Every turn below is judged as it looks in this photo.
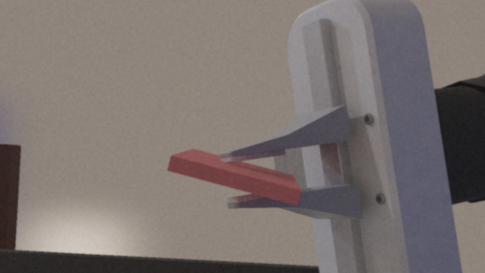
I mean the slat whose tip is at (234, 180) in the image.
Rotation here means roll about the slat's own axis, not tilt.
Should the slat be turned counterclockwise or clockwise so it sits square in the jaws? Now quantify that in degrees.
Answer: 23 degrees counterclockwise
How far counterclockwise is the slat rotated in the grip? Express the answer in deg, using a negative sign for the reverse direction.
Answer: -23
